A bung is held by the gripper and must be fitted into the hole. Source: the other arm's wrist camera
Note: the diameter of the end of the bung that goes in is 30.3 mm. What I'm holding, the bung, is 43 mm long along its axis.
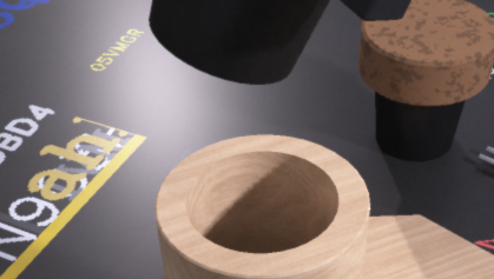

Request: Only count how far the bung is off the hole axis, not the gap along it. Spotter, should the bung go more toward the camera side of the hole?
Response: Yes
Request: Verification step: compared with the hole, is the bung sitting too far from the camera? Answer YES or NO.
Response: YES
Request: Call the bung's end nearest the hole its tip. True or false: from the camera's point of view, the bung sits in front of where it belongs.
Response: False
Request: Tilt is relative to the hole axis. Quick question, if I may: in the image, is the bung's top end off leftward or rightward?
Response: It is off 21° rightward.
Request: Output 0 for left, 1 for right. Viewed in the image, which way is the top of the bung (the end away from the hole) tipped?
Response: 1
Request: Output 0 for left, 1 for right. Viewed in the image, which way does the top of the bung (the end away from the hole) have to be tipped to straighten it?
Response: 0
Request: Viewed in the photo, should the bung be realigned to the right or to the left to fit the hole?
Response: Right
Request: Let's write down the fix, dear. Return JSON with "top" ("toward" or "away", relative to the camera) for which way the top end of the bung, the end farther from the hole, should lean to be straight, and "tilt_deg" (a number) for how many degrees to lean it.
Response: {"top": "toward", "tilt_deg": 3}
